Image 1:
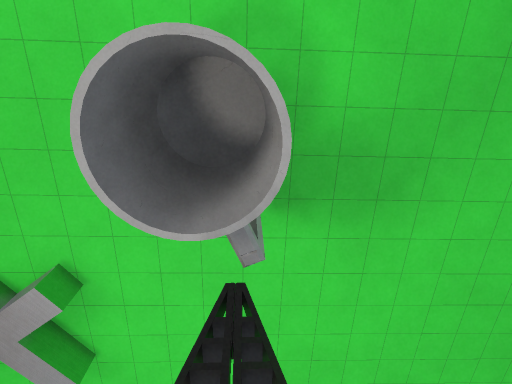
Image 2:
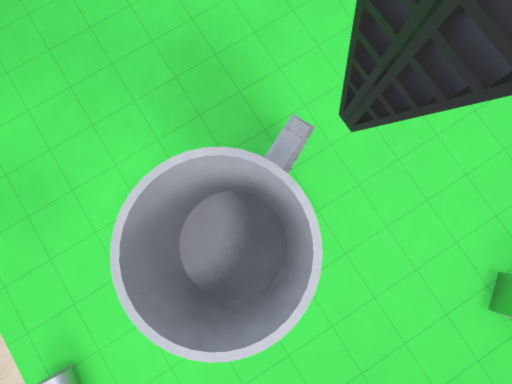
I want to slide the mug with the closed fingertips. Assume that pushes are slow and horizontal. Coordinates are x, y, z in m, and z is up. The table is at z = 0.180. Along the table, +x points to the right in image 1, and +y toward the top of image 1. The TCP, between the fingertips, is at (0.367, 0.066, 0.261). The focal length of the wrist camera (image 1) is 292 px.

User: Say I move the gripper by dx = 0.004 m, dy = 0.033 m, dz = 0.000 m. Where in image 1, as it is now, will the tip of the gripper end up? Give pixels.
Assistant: (241, 238)

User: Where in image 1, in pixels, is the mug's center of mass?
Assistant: (208, 133)

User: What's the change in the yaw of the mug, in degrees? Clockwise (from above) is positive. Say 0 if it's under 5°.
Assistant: -7

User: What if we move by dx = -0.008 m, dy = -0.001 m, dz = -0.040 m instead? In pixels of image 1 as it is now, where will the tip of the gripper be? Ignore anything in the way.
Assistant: (225, 252)

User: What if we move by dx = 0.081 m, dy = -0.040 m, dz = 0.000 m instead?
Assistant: (368, 339)

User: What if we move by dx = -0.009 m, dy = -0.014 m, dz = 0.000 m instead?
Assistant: (221, 309)

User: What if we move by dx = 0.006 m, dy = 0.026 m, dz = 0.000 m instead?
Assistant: (246, 250)
